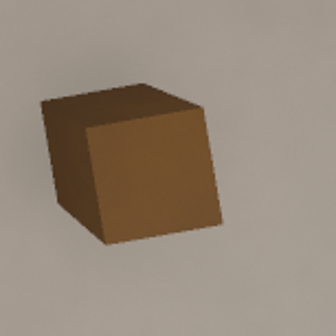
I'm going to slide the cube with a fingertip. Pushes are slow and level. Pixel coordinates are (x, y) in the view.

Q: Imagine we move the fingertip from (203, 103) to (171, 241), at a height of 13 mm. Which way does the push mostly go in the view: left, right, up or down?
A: down

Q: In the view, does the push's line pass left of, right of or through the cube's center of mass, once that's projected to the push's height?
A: Right of it

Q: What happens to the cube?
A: It slides, and turns clockwise by about 20° (seen from above).
